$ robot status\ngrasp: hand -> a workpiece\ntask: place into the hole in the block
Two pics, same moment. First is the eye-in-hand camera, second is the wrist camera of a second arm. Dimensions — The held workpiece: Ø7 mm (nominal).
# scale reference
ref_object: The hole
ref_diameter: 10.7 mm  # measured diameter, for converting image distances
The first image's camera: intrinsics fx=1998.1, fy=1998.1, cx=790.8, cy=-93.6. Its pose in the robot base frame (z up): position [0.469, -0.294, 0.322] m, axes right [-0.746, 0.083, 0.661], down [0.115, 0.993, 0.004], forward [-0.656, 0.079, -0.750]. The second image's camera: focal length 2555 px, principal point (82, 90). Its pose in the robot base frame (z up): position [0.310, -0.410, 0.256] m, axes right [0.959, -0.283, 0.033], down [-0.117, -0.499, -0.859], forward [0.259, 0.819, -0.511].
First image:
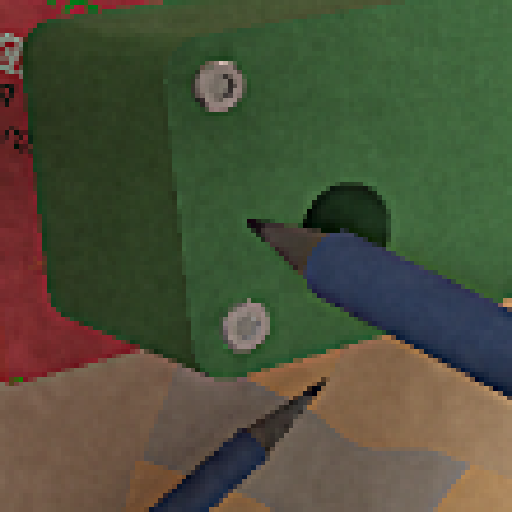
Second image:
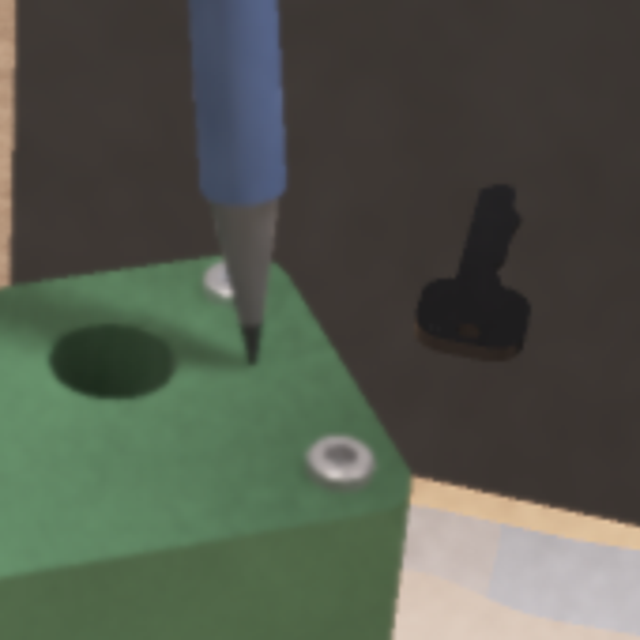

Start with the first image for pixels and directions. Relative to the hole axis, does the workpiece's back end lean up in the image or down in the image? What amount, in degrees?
down, 6.8°
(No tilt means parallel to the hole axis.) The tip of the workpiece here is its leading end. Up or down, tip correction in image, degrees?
Down 6.8°
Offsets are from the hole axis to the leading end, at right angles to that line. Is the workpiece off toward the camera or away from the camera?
toward the camera
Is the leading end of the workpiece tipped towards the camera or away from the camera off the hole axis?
towards
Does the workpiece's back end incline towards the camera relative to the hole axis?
no
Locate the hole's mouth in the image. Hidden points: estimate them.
(347, 232)
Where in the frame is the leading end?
(249, 221)
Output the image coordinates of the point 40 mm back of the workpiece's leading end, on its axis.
(478, 337)
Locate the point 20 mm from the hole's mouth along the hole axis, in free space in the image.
(444, 257)
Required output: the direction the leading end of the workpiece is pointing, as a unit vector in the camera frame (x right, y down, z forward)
[-0.71, -0.16, 0.68]
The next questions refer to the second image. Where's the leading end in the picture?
(253, 363)
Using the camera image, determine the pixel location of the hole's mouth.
(112, 358)
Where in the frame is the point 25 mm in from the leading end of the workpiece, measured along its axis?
(237, 91)
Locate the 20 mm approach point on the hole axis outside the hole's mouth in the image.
(122, 159)
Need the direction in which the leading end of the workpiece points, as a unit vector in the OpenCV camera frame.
[0.07, 0.92, 0.39]
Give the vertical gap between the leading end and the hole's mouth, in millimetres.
0.2 mm
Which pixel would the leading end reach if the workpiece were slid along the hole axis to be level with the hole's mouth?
(252, 365)
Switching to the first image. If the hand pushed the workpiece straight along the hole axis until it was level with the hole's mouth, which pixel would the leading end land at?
(248, 221)
